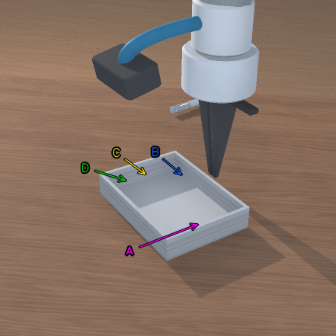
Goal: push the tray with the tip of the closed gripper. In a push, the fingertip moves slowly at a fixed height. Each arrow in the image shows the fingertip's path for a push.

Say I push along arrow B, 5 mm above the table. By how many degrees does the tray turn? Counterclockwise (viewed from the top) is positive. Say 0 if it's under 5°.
-10
